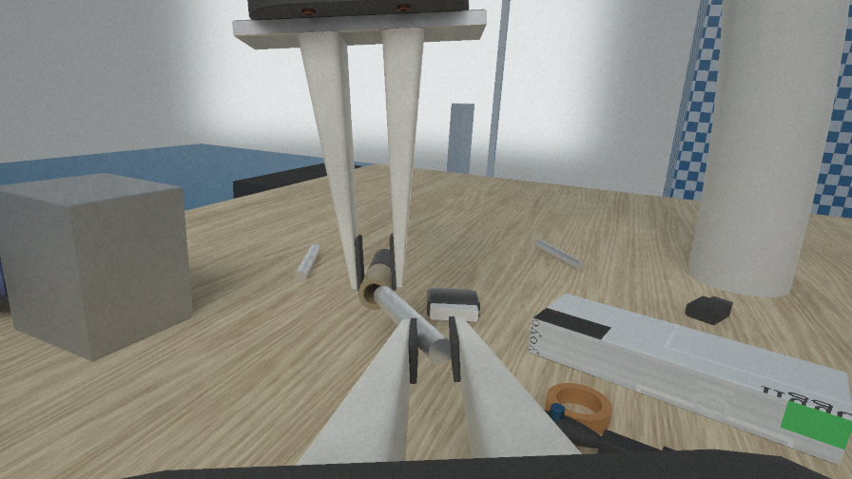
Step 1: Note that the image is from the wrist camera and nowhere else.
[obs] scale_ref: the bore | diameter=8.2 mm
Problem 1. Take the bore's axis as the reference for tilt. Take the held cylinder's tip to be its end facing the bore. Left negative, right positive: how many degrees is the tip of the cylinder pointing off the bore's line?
-20°
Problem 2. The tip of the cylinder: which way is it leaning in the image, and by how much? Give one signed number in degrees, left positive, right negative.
20°
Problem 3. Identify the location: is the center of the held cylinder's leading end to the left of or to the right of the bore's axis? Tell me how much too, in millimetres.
3.5 mm right
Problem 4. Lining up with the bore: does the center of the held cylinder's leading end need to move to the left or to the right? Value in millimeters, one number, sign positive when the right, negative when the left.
-3.5
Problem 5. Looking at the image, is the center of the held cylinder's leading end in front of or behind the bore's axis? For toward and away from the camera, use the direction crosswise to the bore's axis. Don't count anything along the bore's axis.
in front
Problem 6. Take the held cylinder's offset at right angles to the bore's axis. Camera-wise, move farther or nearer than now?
Farther
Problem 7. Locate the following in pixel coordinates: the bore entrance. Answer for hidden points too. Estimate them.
(374, 294)
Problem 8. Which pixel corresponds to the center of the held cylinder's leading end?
(383, 295)
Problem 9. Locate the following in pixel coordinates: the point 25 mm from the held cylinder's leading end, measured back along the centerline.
(403, 315)
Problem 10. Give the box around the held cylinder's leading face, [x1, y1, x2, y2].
[373, 285, 392, 305]
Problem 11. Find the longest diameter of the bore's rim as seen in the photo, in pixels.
21
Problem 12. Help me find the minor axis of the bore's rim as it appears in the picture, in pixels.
20
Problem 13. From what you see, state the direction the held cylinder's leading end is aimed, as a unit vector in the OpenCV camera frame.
[-0.37, -0.18, 0.91]
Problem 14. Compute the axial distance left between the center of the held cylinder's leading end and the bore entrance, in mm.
1.6
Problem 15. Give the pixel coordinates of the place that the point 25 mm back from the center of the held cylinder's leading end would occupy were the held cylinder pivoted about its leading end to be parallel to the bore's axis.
(377, 317)
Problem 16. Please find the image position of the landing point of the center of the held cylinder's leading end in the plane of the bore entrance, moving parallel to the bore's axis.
(383, 294)
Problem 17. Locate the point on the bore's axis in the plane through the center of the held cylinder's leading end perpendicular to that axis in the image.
(373, 295)
